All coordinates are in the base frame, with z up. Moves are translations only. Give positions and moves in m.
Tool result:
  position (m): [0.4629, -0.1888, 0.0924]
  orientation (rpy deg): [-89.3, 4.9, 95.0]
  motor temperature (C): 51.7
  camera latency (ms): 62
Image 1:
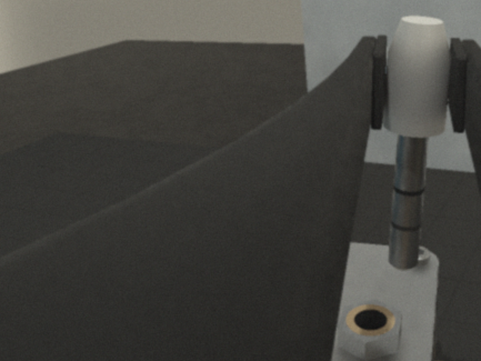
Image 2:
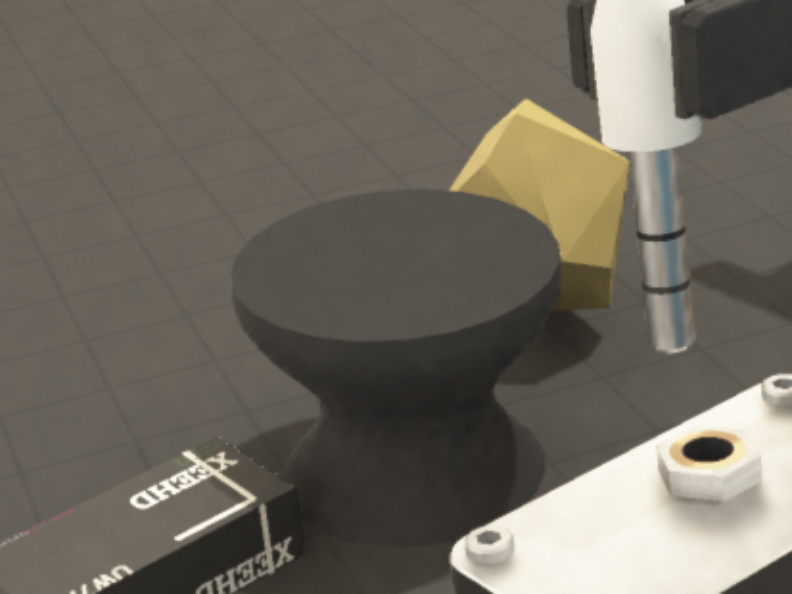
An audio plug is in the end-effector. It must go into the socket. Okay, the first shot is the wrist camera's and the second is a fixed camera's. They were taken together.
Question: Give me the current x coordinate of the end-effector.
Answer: 0.4629
